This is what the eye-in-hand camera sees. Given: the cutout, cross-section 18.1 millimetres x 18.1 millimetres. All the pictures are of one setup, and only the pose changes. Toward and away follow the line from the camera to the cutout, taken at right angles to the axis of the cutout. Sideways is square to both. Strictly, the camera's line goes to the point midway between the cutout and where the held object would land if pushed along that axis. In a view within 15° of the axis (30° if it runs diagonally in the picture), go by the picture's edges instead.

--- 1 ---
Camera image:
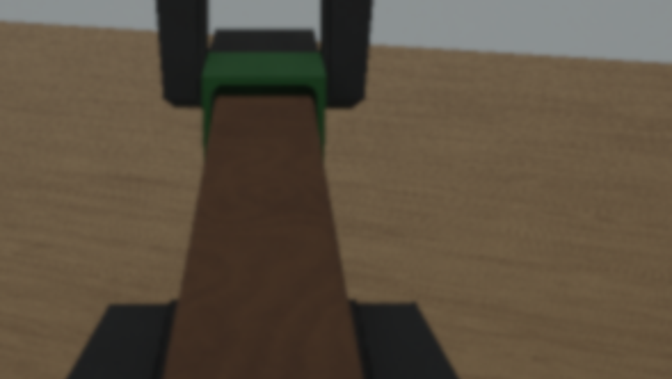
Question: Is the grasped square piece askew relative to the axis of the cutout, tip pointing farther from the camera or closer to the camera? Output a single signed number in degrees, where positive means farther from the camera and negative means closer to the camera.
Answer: 0

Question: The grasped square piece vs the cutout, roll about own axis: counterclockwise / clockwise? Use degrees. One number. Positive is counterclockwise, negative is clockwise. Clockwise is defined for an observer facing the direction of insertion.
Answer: 0

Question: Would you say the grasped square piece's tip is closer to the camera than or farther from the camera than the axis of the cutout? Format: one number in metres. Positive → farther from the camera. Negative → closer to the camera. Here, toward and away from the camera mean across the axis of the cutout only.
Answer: 0.0000

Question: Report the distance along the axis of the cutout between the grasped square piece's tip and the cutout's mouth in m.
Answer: 0.0045 m

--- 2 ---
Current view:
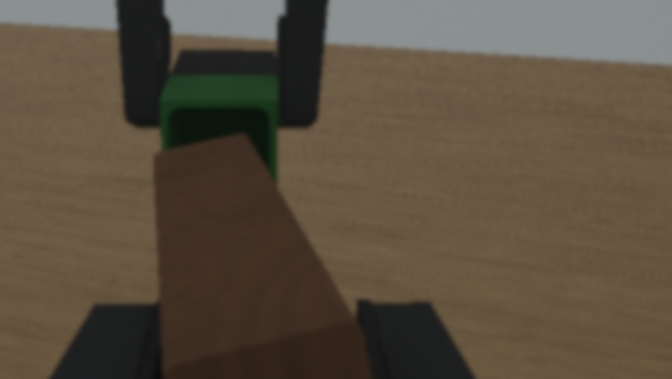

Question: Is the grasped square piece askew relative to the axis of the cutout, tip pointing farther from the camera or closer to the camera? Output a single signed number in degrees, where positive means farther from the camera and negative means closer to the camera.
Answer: 8

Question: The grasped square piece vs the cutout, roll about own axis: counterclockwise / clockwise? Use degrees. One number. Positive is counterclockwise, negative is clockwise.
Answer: 11

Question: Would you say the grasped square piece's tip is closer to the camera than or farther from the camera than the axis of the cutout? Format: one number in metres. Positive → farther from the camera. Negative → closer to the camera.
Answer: 0.0017

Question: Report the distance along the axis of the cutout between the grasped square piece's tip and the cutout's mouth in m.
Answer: 0.0133 m

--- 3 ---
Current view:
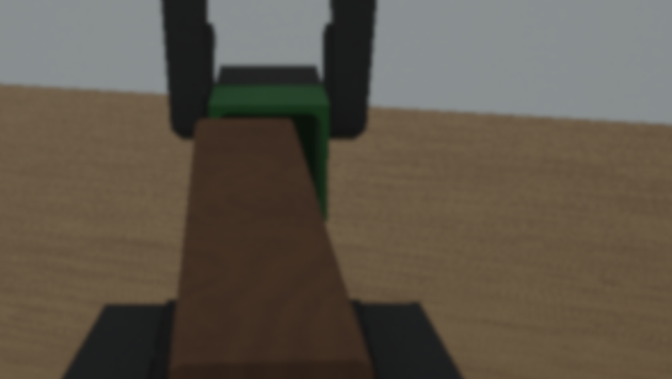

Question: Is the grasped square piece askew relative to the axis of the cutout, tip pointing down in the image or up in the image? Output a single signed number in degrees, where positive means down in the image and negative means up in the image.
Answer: 0

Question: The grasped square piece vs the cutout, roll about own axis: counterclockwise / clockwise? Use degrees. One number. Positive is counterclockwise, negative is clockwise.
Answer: 0

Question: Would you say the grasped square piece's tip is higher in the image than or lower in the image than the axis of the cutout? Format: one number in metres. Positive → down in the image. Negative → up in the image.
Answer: -0.0017

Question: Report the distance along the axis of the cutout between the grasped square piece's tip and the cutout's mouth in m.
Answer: Unclear when looking along the axis: probably 0.0000 to 0.0150 m. A look from the side would help.

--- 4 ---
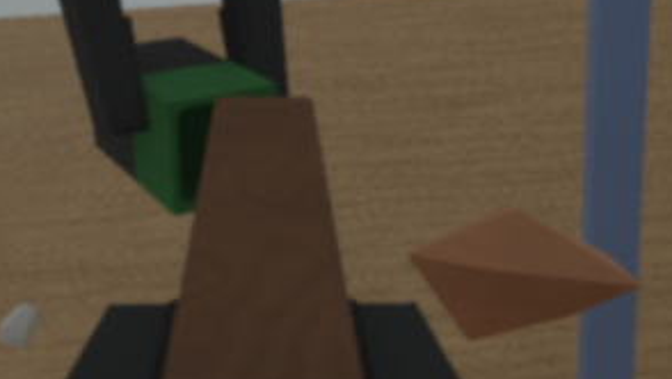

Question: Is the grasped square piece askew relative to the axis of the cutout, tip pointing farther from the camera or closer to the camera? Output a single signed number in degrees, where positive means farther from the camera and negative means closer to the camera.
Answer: 23

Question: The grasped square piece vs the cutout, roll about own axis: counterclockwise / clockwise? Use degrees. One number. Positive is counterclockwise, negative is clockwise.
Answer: -3

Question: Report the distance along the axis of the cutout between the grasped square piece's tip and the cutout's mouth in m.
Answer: 0.0136 m

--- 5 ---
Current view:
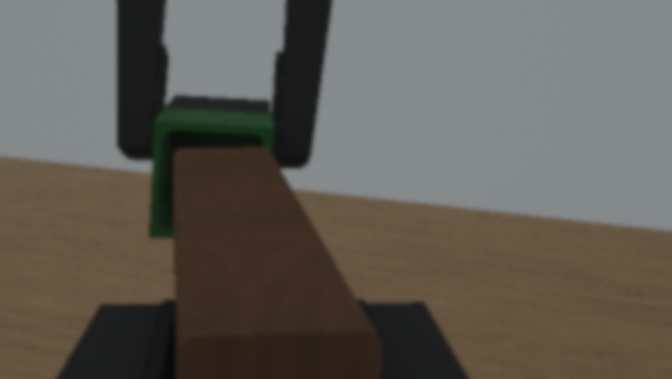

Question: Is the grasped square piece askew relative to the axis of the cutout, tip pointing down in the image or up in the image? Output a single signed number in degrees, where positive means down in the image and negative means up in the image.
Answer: 0

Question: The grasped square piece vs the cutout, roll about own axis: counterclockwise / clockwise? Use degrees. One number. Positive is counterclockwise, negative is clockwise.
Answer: 3

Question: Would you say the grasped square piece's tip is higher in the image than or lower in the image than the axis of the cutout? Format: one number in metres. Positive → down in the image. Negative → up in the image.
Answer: 0.0004

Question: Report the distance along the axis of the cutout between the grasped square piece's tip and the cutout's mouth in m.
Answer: Unclear when looking along the axis: probably 0.0000 to 0.0170 m. A look from the side would help.

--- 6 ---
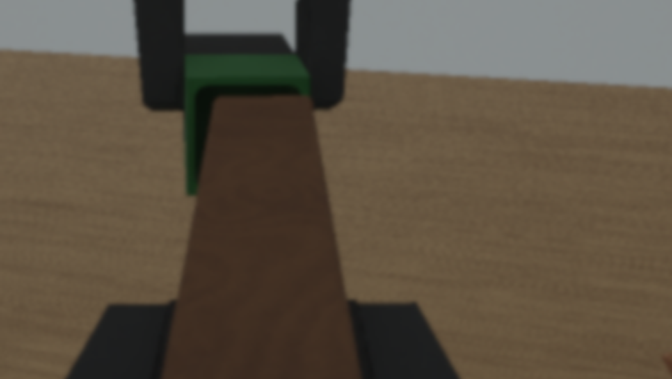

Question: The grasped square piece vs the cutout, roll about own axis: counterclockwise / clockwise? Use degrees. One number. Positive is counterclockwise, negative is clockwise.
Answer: 2

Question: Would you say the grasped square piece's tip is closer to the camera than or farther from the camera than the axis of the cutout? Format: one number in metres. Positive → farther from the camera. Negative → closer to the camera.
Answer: 0.0007

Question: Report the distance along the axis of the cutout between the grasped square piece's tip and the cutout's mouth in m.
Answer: 0.0046 m

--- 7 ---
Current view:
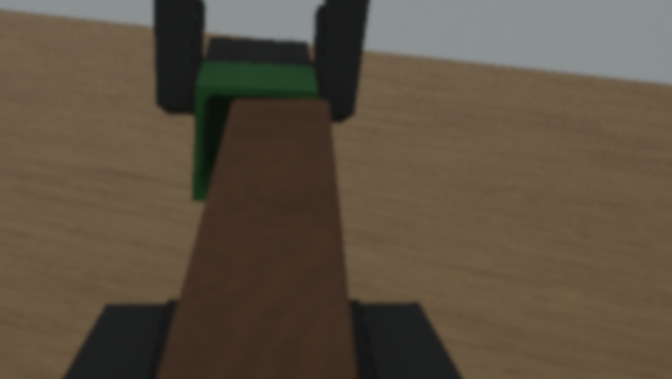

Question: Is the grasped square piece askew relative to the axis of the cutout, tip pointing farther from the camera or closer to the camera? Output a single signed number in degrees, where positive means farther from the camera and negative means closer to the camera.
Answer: 0

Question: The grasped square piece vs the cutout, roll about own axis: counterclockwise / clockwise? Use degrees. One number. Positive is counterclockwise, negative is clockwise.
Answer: 3

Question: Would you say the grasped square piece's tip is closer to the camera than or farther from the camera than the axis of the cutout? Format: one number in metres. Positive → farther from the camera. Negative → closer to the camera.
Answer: -0.0021

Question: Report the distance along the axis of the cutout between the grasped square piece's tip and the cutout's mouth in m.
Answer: 0.0071 m
